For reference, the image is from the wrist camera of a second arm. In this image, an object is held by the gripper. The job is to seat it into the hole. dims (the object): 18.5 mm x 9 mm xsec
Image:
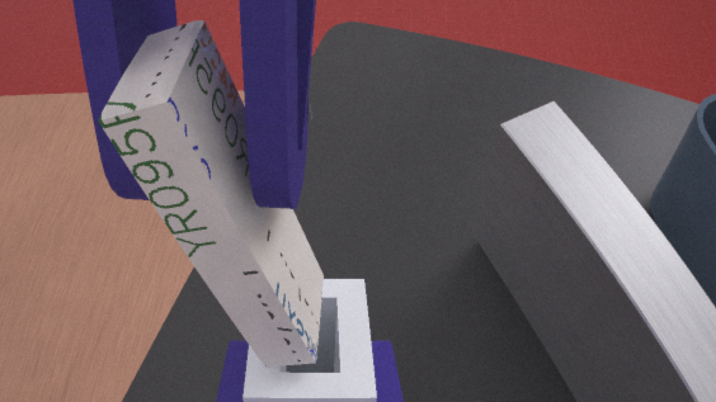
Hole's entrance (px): (310, 332)
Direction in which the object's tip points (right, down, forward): [0.33, 0.68, 0.65]
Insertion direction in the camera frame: [0.02, 0.85, 0.53]
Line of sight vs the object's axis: 39°
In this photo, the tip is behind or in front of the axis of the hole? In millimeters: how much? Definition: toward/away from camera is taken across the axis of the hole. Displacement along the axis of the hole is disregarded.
0.6 mm in front
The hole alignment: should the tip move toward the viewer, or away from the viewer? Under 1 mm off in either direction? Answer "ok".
ok
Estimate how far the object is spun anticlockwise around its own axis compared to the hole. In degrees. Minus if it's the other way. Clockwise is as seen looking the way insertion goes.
-7
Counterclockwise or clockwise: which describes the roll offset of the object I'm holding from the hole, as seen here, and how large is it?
Clockwise, 7°.
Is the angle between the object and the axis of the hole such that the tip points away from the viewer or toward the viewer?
Away
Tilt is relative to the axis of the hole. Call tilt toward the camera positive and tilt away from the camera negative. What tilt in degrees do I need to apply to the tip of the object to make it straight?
+12°
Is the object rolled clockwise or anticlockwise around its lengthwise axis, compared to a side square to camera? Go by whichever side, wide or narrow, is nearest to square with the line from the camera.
Clockwise
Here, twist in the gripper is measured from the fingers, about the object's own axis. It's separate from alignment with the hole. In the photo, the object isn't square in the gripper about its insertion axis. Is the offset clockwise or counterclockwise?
Counterclockwise
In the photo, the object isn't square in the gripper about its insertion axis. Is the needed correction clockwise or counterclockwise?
Clockwise
